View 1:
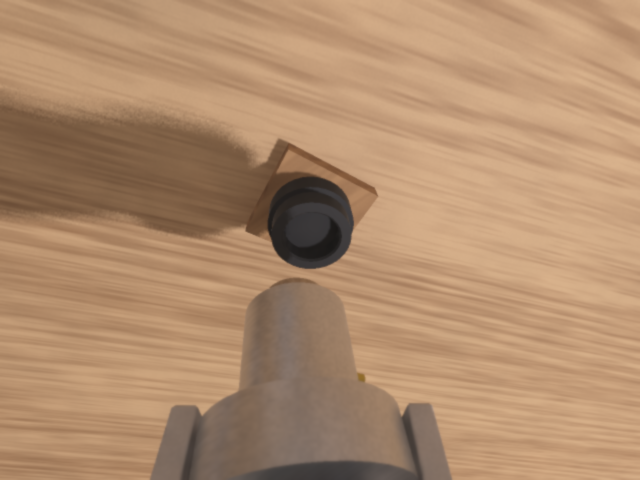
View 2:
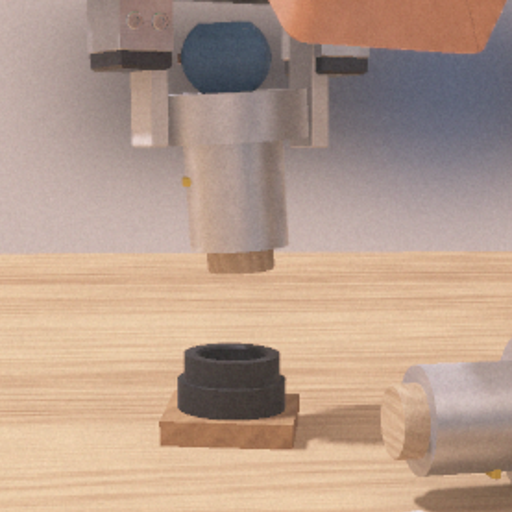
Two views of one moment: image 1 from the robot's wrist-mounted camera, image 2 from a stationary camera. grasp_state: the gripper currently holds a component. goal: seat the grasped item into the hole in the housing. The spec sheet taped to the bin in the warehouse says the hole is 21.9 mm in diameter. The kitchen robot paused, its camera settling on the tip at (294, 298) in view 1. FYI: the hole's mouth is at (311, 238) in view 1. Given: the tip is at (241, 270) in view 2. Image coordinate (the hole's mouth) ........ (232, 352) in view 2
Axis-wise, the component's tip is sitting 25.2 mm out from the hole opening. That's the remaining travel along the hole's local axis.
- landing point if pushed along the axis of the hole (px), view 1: (295, 253)
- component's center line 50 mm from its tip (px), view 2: (230, 111)
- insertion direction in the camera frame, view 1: [-0.05, -0.57, 0.82]
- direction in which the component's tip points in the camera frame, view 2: [0.05, 0.96, 0.27]
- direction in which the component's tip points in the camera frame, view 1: [-0.10, -0.64, 0.77]
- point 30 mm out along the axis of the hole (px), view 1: (314, 292)
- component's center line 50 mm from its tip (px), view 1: (303, 469)
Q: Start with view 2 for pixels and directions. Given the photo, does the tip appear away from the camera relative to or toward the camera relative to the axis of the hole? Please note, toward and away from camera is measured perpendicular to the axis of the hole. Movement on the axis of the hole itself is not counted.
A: away
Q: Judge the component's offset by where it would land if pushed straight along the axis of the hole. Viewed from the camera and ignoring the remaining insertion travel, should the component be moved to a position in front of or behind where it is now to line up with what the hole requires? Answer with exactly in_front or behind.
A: in_front
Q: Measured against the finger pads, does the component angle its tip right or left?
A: right
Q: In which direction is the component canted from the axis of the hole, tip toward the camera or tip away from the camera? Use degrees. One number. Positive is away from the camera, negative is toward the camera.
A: -3
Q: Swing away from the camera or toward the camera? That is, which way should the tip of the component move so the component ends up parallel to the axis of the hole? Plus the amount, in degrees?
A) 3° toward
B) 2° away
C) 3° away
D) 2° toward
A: C
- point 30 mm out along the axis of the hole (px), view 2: (232, 260)
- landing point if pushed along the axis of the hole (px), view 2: (240, 347)
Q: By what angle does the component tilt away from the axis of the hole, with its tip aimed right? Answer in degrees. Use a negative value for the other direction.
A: 4
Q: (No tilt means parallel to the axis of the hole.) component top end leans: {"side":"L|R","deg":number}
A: {"side":"L","deg":4}
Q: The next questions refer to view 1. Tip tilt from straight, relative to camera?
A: 5° toward the camera.
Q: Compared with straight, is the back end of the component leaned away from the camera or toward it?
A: Away from the camera
